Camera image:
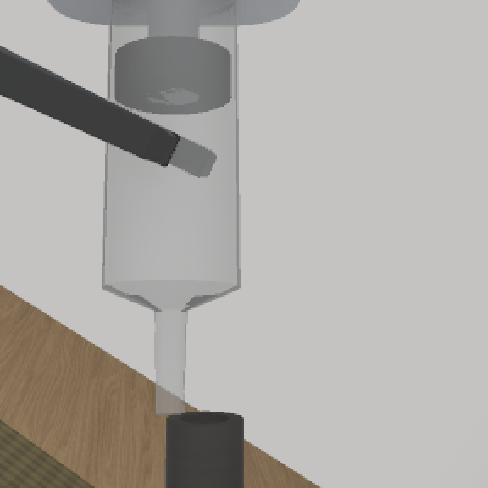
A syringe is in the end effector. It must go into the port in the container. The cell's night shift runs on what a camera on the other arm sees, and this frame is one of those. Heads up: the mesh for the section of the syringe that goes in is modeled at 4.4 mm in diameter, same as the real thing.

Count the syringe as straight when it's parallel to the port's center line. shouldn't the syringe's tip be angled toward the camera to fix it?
no
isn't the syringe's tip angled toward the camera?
yes
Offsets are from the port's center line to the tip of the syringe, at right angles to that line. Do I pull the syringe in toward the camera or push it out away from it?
Push it out away from the camera, 7.2 mm.
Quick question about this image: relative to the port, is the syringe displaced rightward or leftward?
It's displaced leftward.
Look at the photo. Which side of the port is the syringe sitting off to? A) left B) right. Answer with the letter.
A
